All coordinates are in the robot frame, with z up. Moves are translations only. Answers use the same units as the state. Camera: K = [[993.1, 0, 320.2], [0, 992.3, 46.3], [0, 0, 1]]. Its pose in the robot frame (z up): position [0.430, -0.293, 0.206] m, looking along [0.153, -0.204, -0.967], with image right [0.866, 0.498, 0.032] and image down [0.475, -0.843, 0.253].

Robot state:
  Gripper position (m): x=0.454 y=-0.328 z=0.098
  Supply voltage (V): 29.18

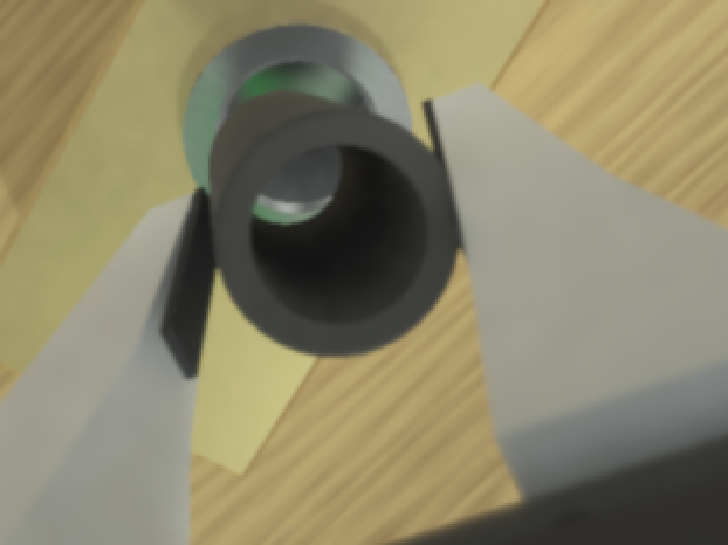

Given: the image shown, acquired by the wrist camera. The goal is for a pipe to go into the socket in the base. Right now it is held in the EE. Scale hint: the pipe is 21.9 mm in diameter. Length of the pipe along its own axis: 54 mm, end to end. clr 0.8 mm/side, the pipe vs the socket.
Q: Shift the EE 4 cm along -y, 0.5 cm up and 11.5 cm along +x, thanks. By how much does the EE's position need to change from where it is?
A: x=0.115 y=-0.040 z=0.005

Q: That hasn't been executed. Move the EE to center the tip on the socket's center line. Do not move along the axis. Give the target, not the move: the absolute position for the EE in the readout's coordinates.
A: x=0.456 y=-0.327 z=0.098
